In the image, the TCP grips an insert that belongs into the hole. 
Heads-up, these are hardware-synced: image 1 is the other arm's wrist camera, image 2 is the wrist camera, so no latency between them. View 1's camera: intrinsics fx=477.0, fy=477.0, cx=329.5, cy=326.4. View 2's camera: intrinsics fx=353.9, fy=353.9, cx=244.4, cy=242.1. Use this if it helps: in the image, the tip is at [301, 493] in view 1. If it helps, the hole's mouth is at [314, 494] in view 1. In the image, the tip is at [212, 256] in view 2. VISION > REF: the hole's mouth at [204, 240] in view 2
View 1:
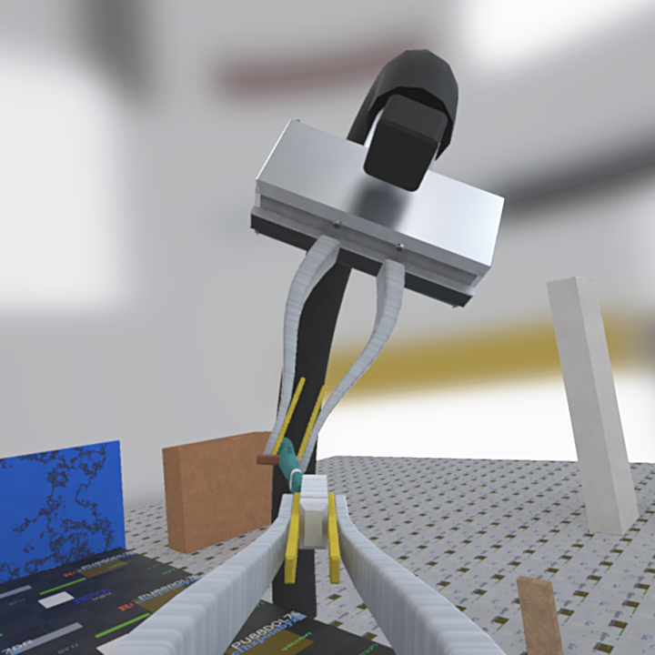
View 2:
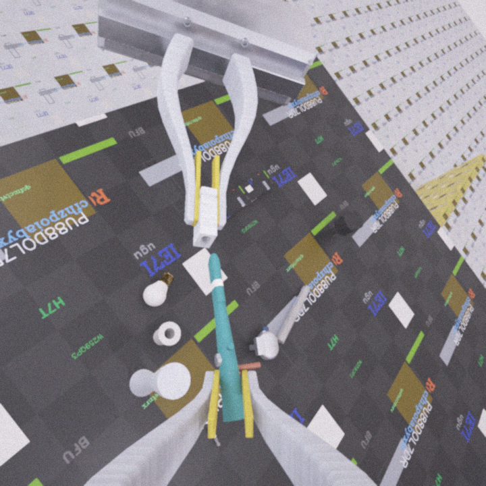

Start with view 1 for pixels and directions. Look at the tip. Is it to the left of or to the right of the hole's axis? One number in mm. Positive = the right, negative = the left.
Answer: -4.1

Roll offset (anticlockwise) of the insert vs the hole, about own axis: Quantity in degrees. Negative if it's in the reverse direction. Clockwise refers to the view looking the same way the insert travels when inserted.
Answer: 3

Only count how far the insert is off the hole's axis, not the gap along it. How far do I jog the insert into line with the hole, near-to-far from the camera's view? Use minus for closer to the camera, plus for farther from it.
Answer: -2.0 mm

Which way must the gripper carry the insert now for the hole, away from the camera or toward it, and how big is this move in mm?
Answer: Toward the camera, 2.0 mm.

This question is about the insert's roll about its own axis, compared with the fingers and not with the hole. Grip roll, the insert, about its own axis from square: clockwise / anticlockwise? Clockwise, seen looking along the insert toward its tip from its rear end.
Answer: Clockwise

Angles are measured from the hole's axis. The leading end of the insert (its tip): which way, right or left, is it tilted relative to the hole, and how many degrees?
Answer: Right, 9°

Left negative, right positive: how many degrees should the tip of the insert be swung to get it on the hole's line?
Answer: -9°

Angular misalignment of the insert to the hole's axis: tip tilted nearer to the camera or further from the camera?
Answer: Nearer

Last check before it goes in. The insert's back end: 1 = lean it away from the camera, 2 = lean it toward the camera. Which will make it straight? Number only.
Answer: 2
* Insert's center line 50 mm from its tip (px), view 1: [286, 458]
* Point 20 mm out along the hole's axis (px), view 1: [314, 474]
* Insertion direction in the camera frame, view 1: [0.03, -0.02, -1.00]
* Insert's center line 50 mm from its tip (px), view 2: [230, 378]
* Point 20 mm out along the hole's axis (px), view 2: [203, 284]
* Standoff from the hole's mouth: 5.8 mm
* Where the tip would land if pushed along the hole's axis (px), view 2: [212, 244]
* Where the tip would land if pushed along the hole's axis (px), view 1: [300, 500]

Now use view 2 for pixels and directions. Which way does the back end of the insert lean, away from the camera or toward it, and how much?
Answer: Away from the camera, 4 degrees.
